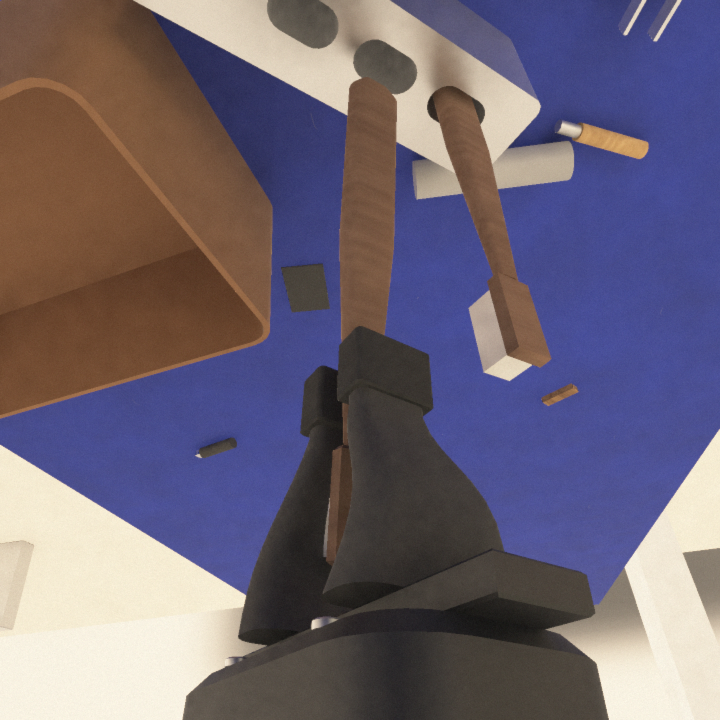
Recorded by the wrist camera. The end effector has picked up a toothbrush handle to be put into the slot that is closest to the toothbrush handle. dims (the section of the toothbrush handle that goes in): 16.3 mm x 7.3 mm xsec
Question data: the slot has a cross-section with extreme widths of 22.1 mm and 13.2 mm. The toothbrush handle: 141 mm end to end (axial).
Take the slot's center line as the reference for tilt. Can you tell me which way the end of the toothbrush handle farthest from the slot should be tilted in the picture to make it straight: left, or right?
Right
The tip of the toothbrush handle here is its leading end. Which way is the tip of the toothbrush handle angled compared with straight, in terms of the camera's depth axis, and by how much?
Toward the camera, 11°
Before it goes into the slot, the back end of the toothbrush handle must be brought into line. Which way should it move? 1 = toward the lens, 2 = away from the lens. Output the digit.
1
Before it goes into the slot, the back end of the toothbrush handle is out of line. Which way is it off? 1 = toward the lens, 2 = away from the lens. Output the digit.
2
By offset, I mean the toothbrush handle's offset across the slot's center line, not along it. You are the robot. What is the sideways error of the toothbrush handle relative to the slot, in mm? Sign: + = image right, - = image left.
-4.7 mm
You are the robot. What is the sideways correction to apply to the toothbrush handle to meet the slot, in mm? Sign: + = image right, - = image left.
+4.7 mm
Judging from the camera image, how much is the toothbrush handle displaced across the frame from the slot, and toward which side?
4.7 mm toward the left
